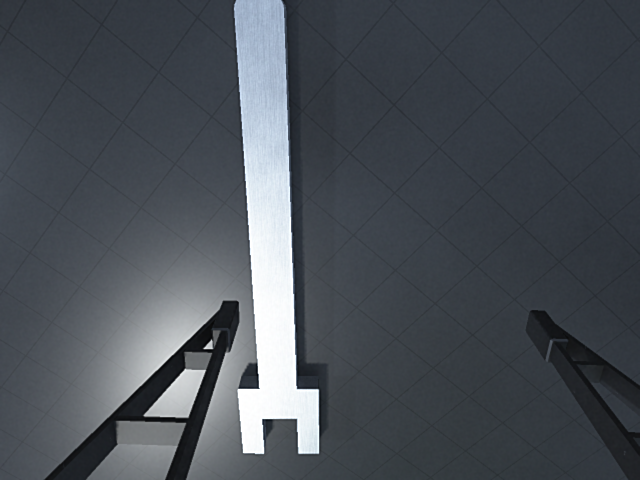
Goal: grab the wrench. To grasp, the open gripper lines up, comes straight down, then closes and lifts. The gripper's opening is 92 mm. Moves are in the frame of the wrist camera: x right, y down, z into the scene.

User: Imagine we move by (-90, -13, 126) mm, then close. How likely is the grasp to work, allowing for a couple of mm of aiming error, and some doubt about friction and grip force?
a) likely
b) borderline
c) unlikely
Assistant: c

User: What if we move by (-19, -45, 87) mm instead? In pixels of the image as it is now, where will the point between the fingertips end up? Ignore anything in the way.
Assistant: (323, 198)

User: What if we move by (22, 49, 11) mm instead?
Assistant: (442, 453)

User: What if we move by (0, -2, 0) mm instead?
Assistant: (382, 308)

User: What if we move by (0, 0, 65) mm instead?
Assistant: (364, 294)
